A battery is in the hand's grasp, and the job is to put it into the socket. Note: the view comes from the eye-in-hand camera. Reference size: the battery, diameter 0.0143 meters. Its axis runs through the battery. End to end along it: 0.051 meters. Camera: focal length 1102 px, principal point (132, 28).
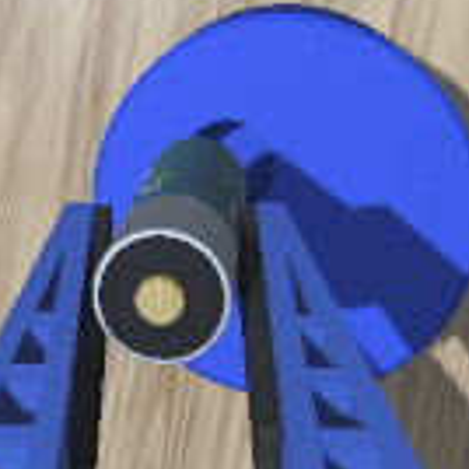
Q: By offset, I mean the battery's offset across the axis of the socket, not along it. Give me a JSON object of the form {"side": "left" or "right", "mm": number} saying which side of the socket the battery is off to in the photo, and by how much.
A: {"side": "left", "mm": 3.0}

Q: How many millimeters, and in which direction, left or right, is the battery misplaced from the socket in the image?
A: 3.0 mm, left
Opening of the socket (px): (228, 165)

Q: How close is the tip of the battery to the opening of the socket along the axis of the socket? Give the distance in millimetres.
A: Can't tell exactly when looking along the axis: about 17 to 36 mm. A look from the side would help.
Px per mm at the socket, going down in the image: 5.9
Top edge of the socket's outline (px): (228, 119)

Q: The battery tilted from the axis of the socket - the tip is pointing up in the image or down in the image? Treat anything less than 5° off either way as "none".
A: none
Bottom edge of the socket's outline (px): (227, 210)

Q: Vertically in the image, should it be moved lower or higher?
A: Lower
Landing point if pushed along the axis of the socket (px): (210, 155)
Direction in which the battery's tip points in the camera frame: [0.13, -0.09, 0.99]
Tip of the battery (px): (197, 184)
